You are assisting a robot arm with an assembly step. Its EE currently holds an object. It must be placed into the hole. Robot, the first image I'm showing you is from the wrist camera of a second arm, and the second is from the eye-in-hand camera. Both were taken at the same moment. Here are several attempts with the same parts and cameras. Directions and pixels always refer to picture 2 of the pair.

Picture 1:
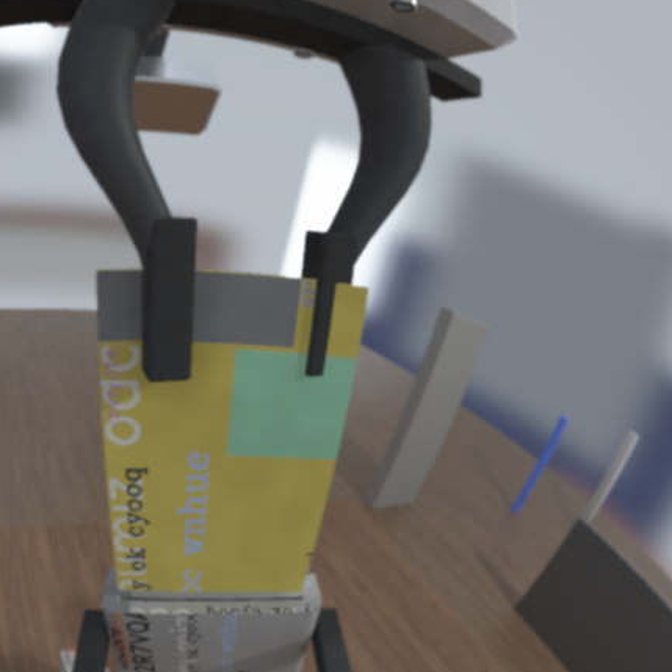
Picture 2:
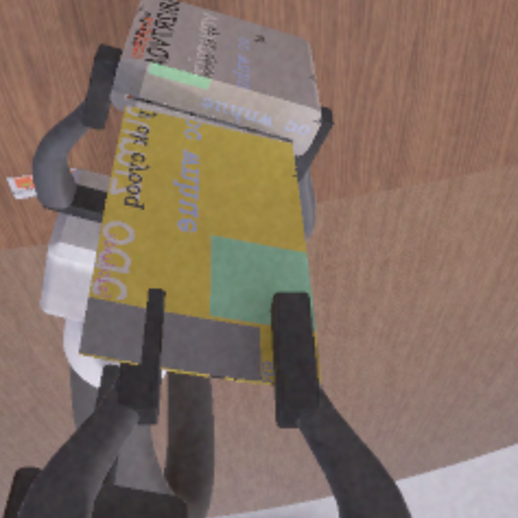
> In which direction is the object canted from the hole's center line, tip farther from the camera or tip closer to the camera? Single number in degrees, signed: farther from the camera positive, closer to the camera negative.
-0.5
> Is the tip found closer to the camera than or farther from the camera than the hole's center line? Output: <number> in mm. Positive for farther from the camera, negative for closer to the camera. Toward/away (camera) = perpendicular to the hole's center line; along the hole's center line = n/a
0
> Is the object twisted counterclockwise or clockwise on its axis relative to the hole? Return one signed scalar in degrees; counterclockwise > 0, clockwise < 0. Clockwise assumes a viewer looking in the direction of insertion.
1.0

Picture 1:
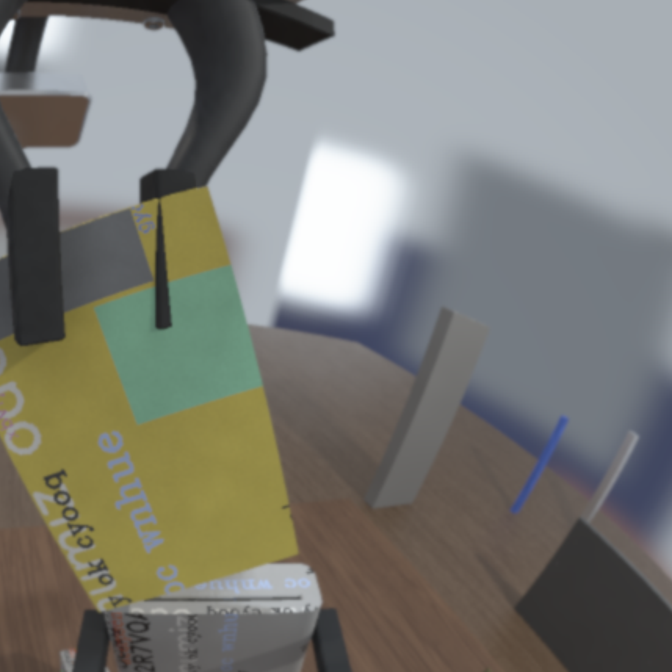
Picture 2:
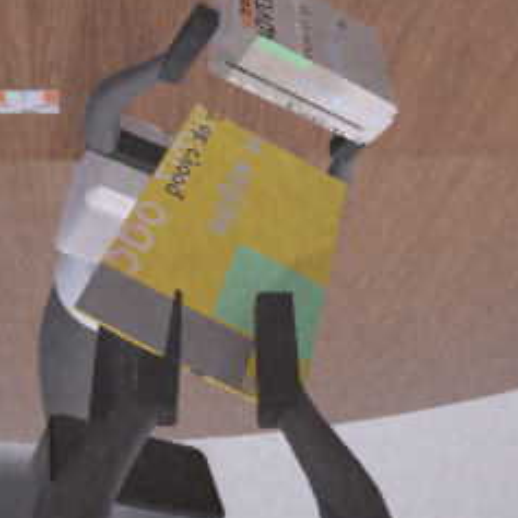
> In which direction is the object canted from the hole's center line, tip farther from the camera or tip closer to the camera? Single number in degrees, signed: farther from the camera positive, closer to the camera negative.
11.2
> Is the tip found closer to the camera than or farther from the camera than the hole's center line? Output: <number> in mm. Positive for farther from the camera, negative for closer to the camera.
5
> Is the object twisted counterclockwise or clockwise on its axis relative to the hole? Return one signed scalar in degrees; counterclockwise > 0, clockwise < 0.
7.1
